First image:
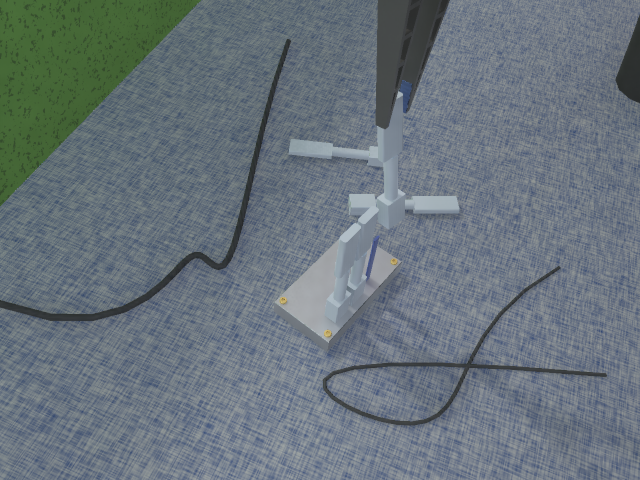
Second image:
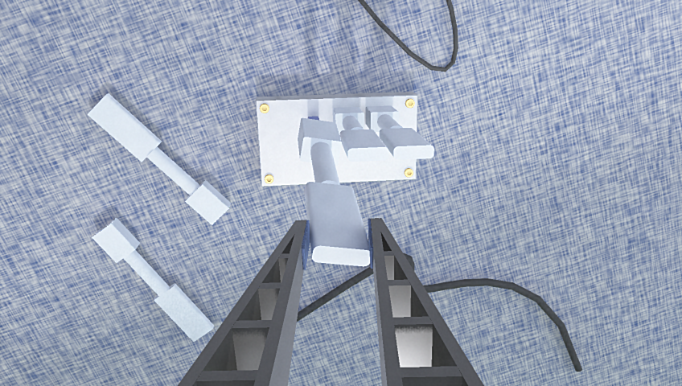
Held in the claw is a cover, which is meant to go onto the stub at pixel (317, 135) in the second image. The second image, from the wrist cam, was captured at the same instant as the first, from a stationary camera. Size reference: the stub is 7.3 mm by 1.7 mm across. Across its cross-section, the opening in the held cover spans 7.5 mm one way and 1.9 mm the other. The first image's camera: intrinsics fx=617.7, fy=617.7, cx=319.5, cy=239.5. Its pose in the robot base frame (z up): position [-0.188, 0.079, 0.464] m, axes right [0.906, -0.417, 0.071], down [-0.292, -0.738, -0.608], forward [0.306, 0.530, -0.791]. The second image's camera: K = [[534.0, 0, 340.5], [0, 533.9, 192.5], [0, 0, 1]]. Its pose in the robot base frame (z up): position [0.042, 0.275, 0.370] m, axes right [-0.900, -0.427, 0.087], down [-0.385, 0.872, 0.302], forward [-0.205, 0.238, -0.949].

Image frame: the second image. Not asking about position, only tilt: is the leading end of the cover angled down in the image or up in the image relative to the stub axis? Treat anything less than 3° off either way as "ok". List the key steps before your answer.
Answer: Leading end at (316, 131)
50 mm back along its center line: (325, 175)
If it were straight, that would be at (322, 154)
The difference has a component of 21.8 px down in the image
At about 2.32 px/mm, that's 21.8 / 2.32 = 9.4 mm
Its back end leans asin(9.4 / 50) = 11° that way, so its leading end points up in the image
Answer: up

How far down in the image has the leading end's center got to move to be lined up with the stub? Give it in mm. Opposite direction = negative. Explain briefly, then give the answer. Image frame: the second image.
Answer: Leading end at (316, 131), stub at (317, 135)
Gap along the axis ≈ 28.8 mm
Pushed straight on, it lands at (314, 121)
Its miss has a component of 14.2 px up in the image
Scale that way ≈ 1.78 px/mm
Offset = 14.2 / 1.78 = 8.0 mm
Answer: 8.0

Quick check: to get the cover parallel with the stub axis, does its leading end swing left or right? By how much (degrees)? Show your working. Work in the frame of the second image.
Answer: Leading end at (316, 131)
50 mm back along its center line: (325, 175)
If it were straight, that would be at (322, 154)
The difference has a component of 3.6 px right
At about 2.39 px/mm, that's 3.6 / 2.39 = 1.5 mm
Its back end leans asin(1.5 / 50) = 2° that way, so its leading end points left
Answer: 2° right

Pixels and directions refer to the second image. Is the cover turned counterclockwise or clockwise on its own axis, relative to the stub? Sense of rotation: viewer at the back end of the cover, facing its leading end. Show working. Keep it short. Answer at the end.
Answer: Across its leading end, its midline runs from (299, 129) to (334, 133)
Matched to the stub, that would run from (298, 132) to (334, 130)
So it's rolled about 11° clockwise
Answer: clockwise

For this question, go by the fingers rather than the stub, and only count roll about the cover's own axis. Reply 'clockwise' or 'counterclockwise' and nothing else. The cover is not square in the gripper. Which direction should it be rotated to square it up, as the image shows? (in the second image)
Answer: counterclockwise
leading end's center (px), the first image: (391, 219)
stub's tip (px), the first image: (376, 238)
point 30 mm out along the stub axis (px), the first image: (382, 214)
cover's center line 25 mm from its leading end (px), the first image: (391, 195)
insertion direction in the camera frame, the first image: [-0.07, 0.61, 0.79]
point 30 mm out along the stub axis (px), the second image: (319, 147)
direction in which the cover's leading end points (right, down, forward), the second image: [-0.12, -0.47, 0.87]
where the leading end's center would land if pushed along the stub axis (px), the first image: (385, 242)
